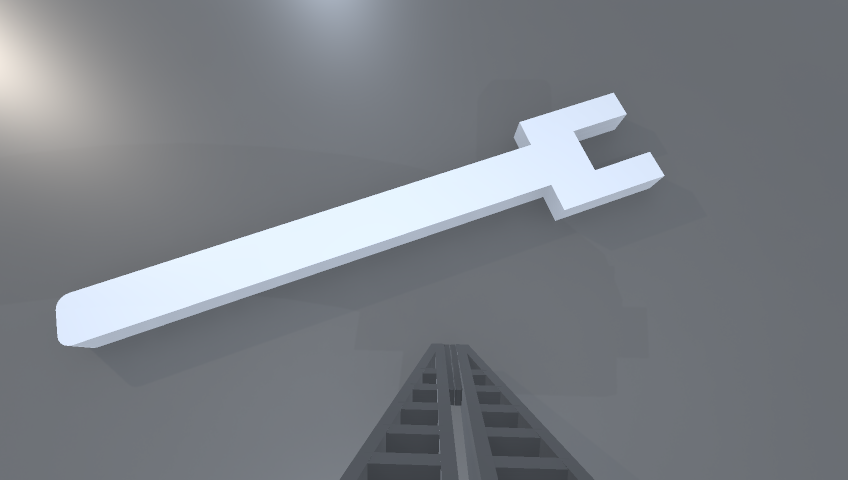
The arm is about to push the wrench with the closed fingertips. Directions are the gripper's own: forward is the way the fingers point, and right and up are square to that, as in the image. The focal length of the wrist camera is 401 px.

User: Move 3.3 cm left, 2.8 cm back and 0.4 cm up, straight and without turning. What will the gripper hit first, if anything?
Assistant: Nothing

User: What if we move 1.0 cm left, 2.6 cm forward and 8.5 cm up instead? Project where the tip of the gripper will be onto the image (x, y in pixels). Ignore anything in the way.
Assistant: (429, 127)

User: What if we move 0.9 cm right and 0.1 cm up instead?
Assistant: (473, 349)
